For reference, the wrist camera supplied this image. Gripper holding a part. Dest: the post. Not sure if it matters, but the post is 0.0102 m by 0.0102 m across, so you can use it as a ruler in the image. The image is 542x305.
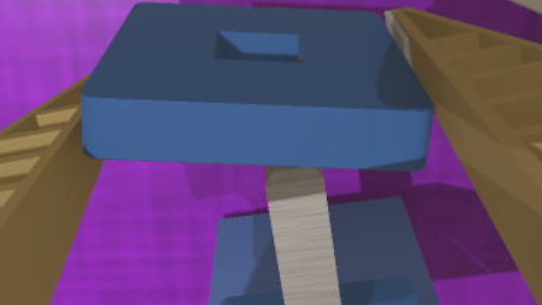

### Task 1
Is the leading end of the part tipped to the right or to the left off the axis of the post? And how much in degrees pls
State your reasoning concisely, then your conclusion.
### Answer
Leading end at (255, 97)
10 mm back along its center line: (258, 34)
If it were straight, that would be at (245, 35)
The difference has a component of 13.1 px to the right
At about 6.81 px/mm, that's 13.1 / 6.81 = 1.9 mm
Its back end leans asin(1.9 / 10) = 11° that way, so its leading end points to the left
So: left, 11°

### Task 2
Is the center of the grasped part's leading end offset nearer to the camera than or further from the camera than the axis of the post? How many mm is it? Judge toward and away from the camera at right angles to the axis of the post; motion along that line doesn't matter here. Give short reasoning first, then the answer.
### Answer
Leading end at (255, 97), post at (291, 159)
Gap along the axis ≈ 18.7 mm
Pushed straight on, it lands at (273, 205)
Its miss has a component of 42.8 px nearer to the camera
Scale that way ≈ 2.94 px/mm
Offset = 42.8 / 2.94 = 14.6 mm
So: nearer, 14.6 mm

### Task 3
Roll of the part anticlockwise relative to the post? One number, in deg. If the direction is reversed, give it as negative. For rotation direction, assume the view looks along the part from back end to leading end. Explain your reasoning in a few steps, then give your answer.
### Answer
Across its leading end, its midline runs from (113, 91) to (396, 103)
Matched to the post, that would run from (113, 91) to (396, 104)
So it's rolled about 1° anticlockwise
So: 1

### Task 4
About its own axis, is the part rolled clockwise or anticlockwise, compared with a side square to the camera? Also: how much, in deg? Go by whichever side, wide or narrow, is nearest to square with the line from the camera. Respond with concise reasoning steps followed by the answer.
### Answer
Across its leading end, its midline runs from (113, 91) to (396, 103)
Square to the camera, that would run from (114, 90) to (396, 104)
So it's rolled about 1° anticlockwise
So: anticlockwise, 1°

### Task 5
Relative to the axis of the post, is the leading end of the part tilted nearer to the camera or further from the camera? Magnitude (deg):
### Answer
further, 1°

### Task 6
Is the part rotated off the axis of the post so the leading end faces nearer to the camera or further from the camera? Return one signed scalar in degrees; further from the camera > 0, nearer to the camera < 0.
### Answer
1

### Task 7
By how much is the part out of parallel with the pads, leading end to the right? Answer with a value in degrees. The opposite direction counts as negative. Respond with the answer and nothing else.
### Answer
-14

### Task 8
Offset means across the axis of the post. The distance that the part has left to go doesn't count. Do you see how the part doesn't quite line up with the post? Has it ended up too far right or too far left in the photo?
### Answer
It's ended up too far left.

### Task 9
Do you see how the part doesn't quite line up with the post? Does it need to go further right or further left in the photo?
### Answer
It needs to go further right.

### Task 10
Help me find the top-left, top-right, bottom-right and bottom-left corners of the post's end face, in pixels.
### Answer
(272, 152), (310, 147), (312, 166), (272, 171)

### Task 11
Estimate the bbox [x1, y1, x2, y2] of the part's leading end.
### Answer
[79, 45, 429, 173]

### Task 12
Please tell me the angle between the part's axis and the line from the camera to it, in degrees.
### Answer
67°

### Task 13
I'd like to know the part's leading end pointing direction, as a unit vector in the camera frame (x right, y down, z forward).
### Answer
[-0.05, 0.95, 0.31]

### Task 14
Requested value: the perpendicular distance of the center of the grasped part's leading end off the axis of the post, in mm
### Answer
15.2 mm
